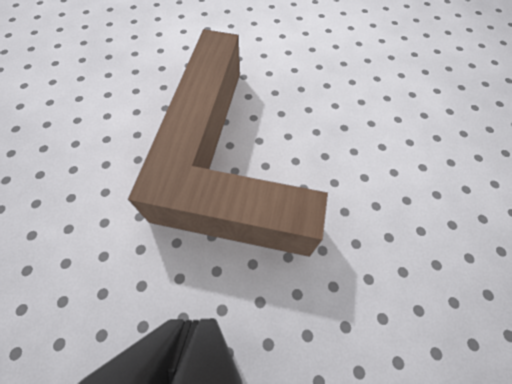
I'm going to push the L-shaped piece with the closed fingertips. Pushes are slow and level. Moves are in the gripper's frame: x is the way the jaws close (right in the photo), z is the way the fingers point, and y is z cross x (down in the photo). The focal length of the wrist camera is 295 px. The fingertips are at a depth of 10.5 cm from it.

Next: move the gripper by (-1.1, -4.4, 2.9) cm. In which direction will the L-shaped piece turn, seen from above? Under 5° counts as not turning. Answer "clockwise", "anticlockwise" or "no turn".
clockwise

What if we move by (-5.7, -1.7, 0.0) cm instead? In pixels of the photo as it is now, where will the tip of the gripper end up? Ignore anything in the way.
(24, 288)

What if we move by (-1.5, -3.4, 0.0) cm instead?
(143, 235)
